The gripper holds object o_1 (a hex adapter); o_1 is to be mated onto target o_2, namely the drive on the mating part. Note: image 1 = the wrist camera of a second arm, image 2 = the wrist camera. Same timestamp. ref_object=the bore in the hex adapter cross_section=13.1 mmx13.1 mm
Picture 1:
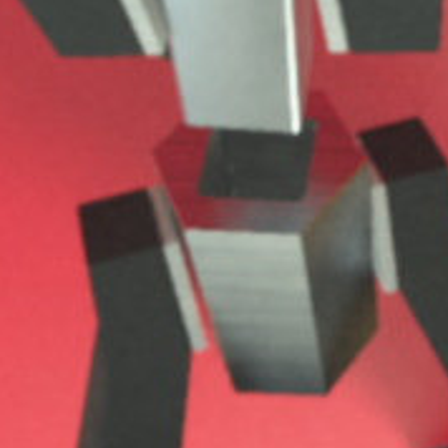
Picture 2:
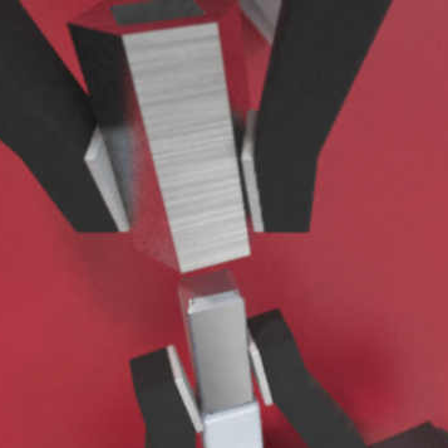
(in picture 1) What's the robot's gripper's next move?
Tilt the hex adapter's tail end 3 deg to the left and 4 deg away from the viewer, pivoting on its leading end. Then guide it straight on.
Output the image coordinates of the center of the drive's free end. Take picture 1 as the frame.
[251, 93]
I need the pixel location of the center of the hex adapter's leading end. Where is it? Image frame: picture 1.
[258, 156]
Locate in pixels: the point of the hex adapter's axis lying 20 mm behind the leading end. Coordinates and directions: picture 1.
[275, 246]
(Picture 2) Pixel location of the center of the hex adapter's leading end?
[202, 233]
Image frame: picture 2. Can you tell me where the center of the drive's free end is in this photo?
[209, 284]
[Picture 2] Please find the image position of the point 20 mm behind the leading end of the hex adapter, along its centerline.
[183, 141]
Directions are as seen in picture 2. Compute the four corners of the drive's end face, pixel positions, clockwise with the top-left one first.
[181, 276], [227, 267], [238, 292], [189, 302]
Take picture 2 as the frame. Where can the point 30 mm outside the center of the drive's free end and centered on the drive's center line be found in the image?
[191, 151]
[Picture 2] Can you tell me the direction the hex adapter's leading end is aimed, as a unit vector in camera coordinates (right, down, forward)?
[0.03, 0.75, 0.66]
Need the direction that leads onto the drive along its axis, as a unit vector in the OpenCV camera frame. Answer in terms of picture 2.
[-0.01, 0.80, 0.60]
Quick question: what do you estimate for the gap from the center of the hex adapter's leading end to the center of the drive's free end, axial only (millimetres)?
12.6
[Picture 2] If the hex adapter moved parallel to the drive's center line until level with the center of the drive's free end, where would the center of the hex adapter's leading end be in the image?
[209, 284]
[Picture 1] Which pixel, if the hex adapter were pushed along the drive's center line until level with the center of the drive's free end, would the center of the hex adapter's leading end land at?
[251, 93]
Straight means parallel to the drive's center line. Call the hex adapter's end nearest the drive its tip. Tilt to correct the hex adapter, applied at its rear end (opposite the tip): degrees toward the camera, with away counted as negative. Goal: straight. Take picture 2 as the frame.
-4°
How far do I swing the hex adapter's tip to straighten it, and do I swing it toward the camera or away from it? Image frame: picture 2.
4°, toward the camera
